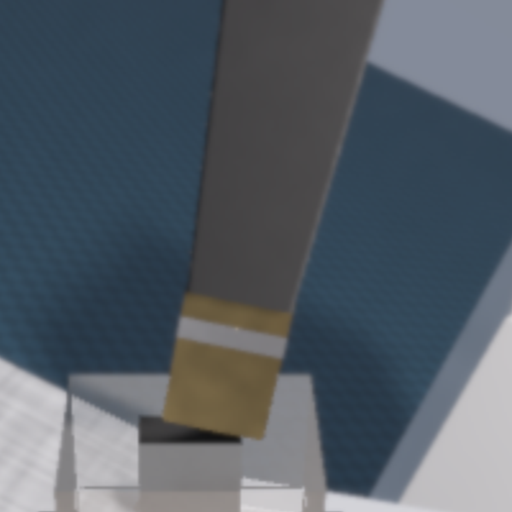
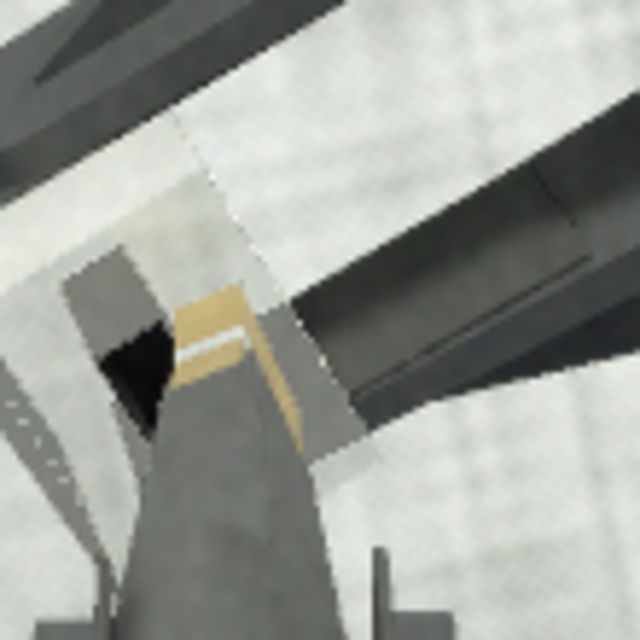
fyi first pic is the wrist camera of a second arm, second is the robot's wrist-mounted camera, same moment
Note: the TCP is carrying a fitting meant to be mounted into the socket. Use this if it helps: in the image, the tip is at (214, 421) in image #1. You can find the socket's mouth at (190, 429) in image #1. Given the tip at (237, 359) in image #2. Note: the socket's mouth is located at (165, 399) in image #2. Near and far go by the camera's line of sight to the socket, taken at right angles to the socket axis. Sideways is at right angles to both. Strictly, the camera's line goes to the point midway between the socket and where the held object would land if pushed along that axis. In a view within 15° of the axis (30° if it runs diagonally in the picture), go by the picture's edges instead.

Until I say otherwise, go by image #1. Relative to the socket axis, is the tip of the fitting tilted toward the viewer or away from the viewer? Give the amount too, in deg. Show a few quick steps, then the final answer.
If it were straight, the fitting would be seen about 56° from end-on
It's seen about 65° from end-on
Its tail end leans 65 - 56 = 9° away from the viewer, so its tip points toward the viewer
=> Toward, 9°
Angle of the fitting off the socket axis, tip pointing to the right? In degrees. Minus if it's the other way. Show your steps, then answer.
Tip at (214, 421)
30 mm back along its center line: (294, 36)
If it were straight, that would be at (219, 46)
The difference has a component of 77.3 px to the right
At about 14.75 px/mm, that's 77.3 / 14.75 = 5.2 mm
Its tail end leans asin(5.2 / 30) = 10° that way, so its tip points to the left
=> -10
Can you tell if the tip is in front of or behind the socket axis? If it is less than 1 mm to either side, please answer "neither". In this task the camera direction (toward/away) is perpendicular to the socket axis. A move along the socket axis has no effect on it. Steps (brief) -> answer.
Image #1: tip at (214, 421), socket at (190, 429)
Image #2: tip at (237, 359), socket at (165, 399)
Let g be the gap along the axis, d the offset away from image #1's camera, and s the offset to the right in image #1
s ≈ 2.0 mm
In image #1 it looks 0.7 mm out along the axis: 0.82 g + 0.57 d - 0.01 s = 0.7
In image #2 it looks 4.5 mm across the axis (right is positive): -0.99 d - 0.11 s = 4.5
Solving: g = 4.2 mm, d = -4.8 mm
=> In front
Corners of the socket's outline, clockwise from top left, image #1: (139, 415), (240, 415), (242, 444), (137, 444)
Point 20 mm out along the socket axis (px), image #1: (190, 212)
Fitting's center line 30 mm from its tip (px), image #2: (243, 589)
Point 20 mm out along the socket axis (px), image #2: (246, 567)
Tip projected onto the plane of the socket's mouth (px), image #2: (220, 328)
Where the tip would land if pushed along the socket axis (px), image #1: (213, 462)
